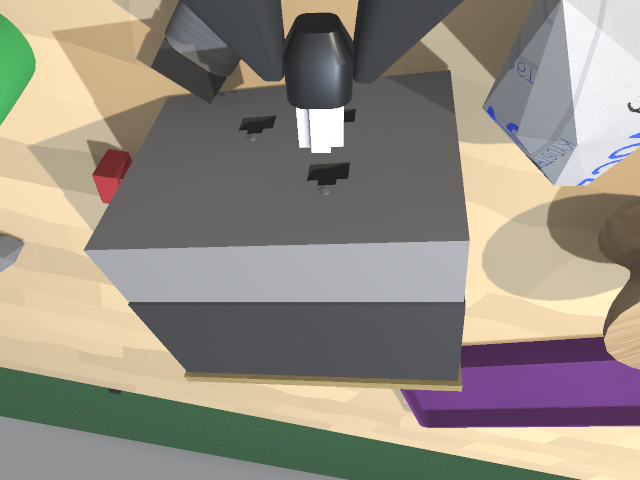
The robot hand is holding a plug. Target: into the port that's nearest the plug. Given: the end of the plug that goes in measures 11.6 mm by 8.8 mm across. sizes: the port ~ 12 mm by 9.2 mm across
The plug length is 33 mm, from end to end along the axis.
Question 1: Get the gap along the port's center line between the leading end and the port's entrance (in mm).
12.3 mm
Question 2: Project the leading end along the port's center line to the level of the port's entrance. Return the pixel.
[328, 173]
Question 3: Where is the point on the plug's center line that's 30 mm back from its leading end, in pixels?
[317, 34]
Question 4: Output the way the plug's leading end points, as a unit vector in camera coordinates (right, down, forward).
[0.03, 0.58, 0.82]
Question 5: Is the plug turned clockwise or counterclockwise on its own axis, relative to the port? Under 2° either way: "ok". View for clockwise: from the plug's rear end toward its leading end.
Counterclockwise
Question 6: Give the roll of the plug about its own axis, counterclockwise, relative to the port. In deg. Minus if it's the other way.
+6
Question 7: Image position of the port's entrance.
[328, 171]
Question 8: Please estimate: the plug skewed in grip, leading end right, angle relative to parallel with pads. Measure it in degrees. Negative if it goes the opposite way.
+3
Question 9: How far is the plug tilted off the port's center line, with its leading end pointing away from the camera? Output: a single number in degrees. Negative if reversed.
+7
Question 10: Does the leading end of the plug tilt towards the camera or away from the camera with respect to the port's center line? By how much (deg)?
Away, 7°
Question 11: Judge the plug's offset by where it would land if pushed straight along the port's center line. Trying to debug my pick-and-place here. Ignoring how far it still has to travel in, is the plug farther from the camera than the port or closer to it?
Closer
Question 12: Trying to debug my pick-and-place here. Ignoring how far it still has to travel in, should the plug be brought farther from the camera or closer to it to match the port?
Farther
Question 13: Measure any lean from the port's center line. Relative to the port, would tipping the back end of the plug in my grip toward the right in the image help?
No
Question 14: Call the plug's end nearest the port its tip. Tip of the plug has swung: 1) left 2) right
1
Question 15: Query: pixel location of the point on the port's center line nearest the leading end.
[321, 137]
